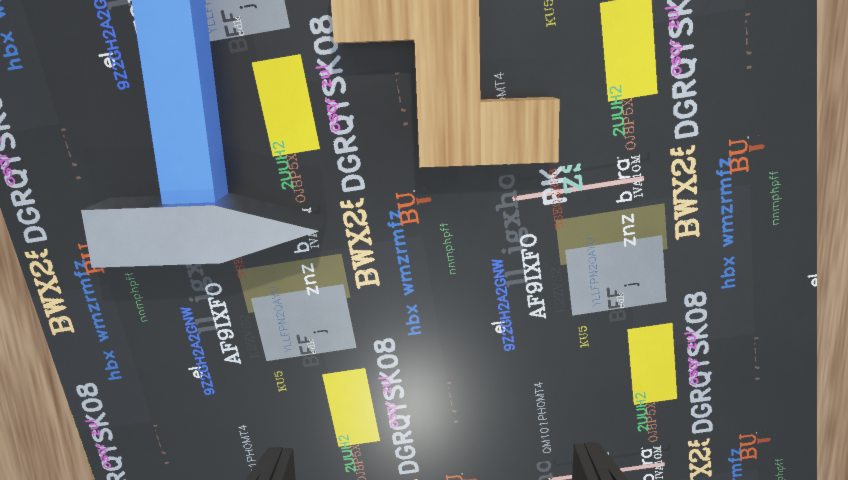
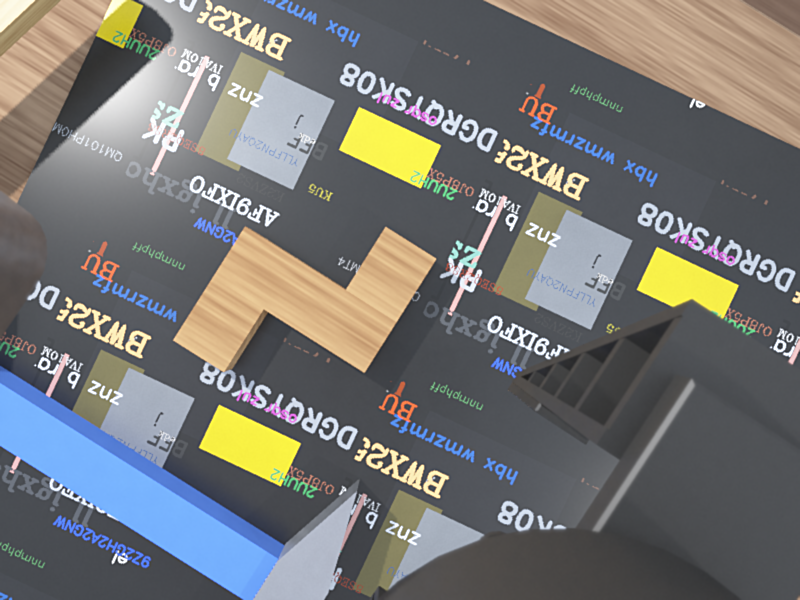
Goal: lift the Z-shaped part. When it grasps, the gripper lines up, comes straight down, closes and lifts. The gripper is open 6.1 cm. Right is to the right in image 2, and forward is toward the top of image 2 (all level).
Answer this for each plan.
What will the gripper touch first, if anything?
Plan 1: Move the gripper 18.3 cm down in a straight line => Nothing
